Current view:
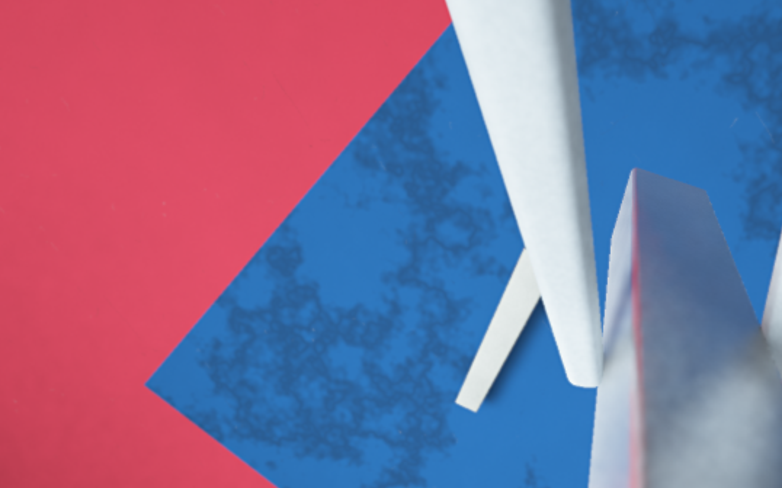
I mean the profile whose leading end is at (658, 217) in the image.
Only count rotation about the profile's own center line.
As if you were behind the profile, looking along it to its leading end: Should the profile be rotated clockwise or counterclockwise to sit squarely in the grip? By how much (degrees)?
18 deg counterclockwise
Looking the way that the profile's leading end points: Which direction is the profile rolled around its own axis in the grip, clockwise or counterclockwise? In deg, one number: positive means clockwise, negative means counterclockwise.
18
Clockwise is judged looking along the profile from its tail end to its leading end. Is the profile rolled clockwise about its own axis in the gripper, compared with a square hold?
yes
